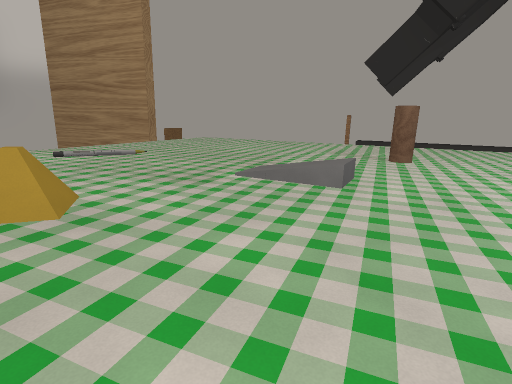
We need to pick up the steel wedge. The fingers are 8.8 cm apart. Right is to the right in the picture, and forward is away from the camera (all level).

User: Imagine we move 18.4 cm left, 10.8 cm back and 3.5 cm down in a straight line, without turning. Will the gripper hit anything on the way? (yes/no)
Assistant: no
